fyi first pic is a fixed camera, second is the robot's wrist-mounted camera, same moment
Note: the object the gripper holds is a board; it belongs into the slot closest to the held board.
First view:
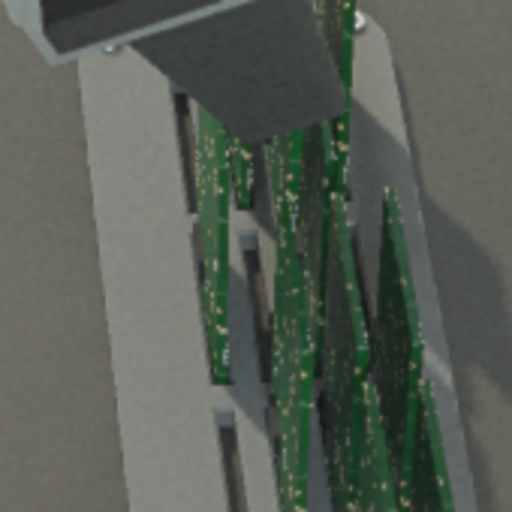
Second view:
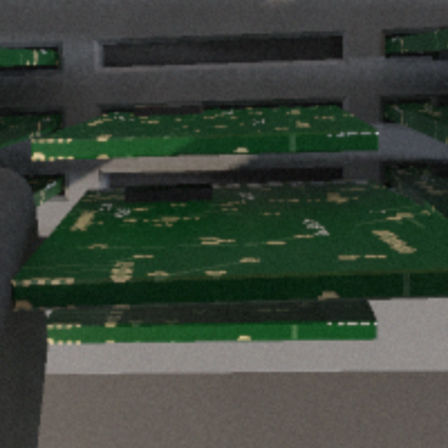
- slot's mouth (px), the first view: [260, 304]
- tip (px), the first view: [275, 194]
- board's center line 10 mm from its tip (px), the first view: [277, 154]
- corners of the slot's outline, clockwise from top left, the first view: [240, 232], [257, 231], [280, 377], [262, 379]
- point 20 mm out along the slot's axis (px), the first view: [262, 223]
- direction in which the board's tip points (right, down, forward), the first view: [0.02, 0.62, 0.79]
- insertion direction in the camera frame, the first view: [0.04, 0.66, 0.75]
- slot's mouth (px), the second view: [222, 181]
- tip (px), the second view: [229, 192]
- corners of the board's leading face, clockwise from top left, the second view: [87, 189], [371, 179], [371, 196], [88, 205]
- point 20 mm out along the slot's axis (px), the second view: [216, 199]
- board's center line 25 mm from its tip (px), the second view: [241, 221]
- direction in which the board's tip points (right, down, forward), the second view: [0.03, -0.20, 0.98]
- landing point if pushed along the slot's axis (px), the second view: [234, 167]
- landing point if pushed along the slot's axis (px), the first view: [271, 311]
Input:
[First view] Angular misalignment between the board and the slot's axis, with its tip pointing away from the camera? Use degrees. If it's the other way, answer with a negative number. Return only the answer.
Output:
3
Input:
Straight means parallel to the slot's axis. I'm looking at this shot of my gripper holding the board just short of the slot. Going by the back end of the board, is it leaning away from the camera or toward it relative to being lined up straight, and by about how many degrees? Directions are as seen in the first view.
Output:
Toward the camera, 3°
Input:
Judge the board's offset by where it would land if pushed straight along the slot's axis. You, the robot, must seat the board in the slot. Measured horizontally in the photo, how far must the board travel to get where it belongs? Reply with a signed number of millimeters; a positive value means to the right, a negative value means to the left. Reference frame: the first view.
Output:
-1.8 mm
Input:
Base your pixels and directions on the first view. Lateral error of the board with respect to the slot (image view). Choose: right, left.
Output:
Right
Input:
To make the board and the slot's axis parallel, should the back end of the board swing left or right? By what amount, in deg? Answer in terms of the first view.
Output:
left, 1°
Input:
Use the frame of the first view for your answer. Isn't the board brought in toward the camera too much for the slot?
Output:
Yes
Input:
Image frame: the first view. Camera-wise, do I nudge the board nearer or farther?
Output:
farther
